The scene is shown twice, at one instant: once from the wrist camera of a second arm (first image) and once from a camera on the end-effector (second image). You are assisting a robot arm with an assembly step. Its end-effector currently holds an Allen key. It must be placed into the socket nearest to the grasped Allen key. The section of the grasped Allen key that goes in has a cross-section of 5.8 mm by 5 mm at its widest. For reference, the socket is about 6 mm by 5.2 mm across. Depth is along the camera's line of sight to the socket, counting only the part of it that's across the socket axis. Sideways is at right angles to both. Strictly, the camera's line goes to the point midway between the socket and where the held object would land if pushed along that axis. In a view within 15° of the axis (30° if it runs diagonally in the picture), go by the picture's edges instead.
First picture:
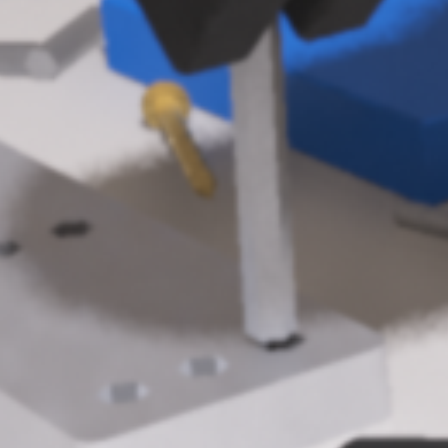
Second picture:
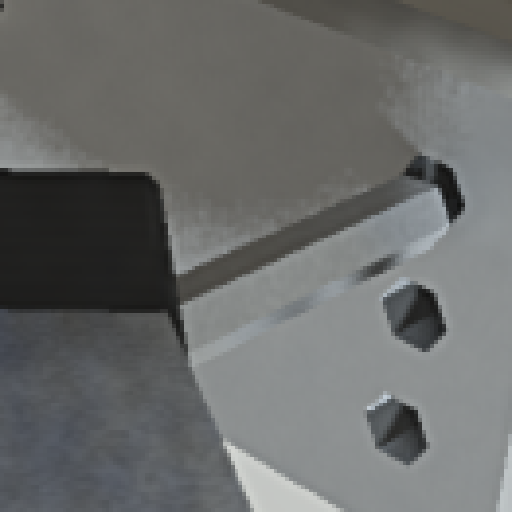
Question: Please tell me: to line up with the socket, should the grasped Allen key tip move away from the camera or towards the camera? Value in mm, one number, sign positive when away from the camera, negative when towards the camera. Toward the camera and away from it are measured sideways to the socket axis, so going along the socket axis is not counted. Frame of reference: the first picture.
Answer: 0.5

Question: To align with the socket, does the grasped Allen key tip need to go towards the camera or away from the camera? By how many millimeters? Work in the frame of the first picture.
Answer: away, 0.5 mm

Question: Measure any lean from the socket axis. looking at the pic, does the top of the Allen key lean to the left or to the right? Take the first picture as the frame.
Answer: right

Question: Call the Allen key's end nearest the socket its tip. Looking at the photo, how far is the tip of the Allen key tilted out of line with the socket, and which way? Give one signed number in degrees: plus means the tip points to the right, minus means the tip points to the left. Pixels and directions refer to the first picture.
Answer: -3°
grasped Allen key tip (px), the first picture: (271, 334)
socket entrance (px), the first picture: (280, 341)
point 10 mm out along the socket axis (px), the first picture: (272, 259)
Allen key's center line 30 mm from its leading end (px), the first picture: (257, 78)
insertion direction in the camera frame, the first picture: [0.04, 0.87, 0.49]
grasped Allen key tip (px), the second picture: (419, 210)
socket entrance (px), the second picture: (431, 192)
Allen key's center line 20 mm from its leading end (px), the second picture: (250, 290)
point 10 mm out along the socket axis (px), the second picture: (348, 233)
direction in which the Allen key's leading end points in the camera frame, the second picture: [0.71, -0.19, 0.68]
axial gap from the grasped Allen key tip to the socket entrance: 1.2 mm
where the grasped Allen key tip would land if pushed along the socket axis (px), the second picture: (428, 205)
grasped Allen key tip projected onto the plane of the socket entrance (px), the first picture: (271, 343)

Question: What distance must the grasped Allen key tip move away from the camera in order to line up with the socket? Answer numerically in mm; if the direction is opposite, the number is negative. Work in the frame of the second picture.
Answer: -0.8

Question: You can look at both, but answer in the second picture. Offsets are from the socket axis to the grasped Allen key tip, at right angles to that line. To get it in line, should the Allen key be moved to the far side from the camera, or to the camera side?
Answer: To the camera side, 0.8 mm.

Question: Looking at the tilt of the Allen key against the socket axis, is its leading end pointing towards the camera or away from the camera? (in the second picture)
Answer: away

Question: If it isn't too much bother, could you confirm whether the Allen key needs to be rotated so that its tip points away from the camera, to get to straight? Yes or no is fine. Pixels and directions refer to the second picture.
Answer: No
